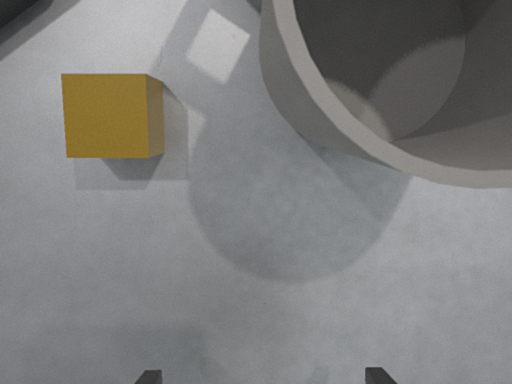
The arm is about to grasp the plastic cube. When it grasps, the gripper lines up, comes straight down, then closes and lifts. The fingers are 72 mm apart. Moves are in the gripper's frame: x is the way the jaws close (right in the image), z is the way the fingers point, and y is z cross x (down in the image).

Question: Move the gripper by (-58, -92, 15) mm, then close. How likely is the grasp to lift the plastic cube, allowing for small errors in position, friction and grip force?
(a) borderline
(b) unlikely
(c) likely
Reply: c

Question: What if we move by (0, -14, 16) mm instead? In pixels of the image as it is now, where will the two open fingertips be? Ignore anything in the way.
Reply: (169, 318) and (355, 316)
